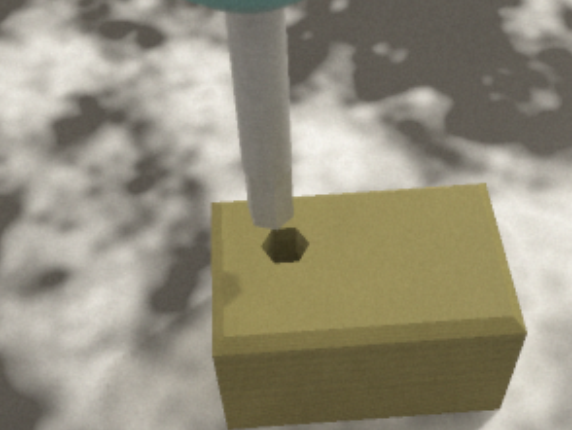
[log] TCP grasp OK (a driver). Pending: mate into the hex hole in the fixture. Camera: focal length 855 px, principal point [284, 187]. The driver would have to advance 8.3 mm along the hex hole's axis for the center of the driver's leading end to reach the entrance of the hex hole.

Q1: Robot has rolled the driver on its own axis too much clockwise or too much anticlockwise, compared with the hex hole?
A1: clockwise
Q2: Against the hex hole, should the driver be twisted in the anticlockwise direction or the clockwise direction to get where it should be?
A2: anticlockwise
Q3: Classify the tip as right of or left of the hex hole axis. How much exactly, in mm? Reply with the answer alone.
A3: 1.6 mm left
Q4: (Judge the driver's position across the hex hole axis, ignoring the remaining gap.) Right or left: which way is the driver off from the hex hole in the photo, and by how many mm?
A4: Left, 1.6 mm
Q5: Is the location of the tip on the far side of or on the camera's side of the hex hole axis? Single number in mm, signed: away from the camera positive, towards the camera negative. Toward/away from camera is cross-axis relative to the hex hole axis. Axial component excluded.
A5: -0.9
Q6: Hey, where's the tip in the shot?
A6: [271, 214]
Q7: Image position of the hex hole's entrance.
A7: [285, 245]
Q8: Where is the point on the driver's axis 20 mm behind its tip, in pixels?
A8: [262, 102]
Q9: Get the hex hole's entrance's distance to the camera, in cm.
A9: 11.7 cm
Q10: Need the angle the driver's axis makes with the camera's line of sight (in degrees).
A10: 38
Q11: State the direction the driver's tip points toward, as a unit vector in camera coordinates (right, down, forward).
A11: [0.04, 0.64, 0.77]
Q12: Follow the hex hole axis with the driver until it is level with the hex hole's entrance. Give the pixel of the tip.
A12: [274, 251]
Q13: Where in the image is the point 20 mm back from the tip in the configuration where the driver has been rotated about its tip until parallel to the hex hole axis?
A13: [262, 102]
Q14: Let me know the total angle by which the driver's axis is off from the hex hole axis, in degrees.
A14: 0
